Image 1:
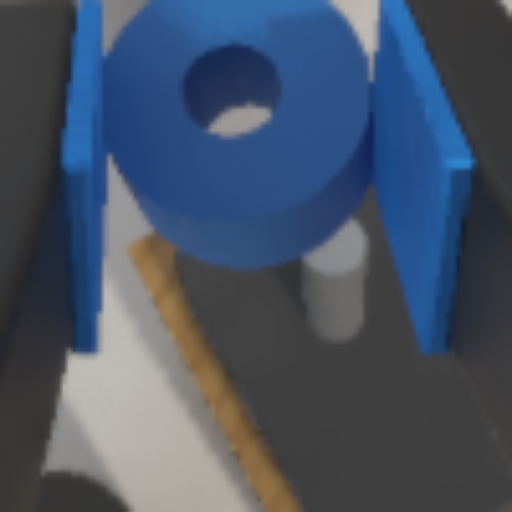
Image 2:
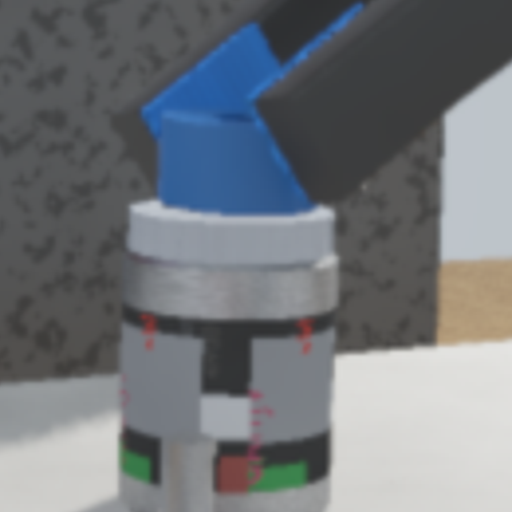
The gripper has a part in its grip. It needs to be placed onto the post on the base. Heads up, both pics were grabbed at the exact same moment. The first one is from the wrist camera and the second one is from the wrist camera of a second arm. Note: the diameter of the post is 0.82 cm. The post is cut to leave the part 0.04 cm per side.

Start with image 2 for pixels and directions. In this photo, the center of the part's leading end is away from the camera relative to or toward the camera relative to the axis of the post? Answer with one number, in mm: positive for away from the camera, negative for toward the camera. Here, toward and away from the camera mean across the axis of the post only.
-5
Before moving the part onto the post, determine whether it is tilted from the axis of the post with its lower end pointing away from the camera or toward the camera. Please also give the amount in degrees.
Away, 2°
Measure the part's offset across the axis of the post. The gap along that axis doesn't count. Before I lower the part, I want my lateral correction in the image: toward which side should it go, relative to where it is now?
The left.
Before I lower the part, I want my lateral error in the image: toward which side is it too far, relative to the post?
The right.
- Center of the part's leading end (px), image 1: [247, 147]
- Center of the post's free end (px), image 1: [333, 243]
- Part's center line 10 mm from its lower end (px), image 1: [235, 104]
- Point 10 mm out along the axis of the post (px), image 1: [332, 215]
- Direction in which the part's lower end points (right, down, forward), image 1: [0.22, 0.50, 0.84]
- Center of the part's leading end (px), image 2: [237, 204]
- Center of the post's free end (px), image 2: [188, 438]
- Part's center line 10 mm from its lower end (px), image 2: [241, 139]
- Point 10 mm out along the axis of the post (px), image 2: [189, 375]
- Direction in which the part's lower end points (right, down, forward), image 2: [-0.06, 0.99, 0.12]
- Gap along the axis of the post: 38 mm
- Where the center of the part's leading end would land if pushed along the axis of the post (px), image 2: [231, 446]
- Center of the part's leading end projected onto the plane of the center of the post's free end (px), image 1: [269, 265]
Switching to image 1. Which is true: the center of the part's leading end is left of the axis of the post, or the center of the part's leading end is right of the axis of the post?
Left
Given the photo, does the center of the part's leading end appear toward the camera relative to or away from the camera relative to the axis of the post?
Toward
